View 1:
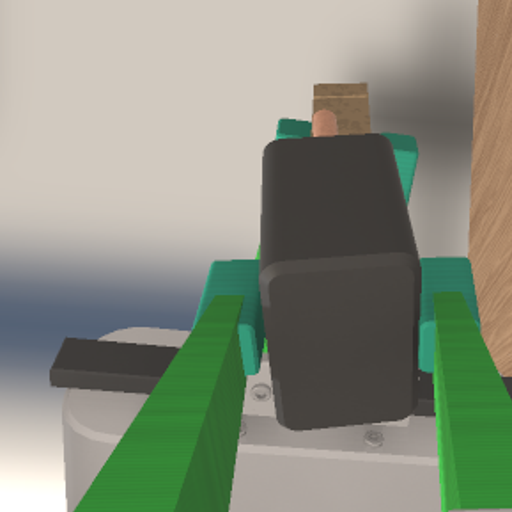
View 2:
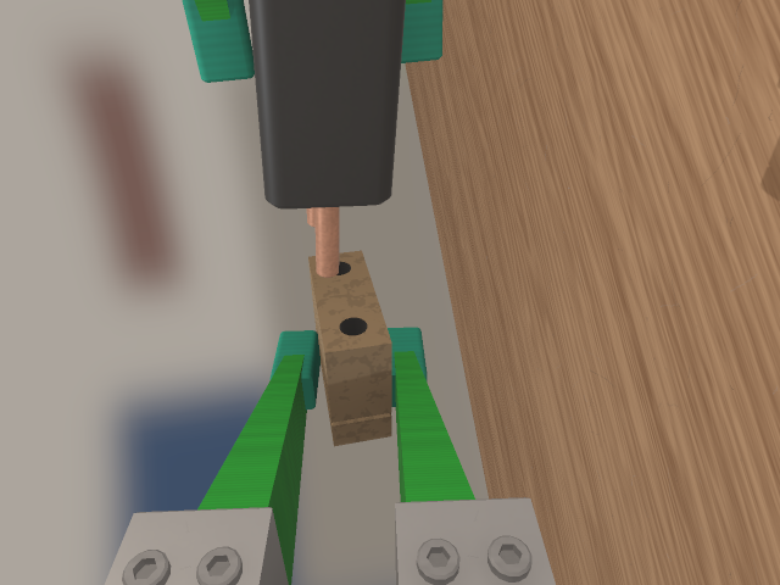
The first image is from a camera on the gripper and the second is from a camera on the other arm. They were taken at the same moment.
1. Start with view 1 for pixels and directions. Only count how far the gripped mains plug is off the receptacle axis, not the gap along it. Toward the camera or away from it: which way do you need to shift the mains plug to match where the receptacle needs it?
Away
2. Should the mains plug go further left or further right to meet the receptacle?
right
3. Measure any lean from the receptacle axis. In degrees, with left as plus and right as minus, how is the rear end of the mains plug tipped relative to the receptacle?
-4°
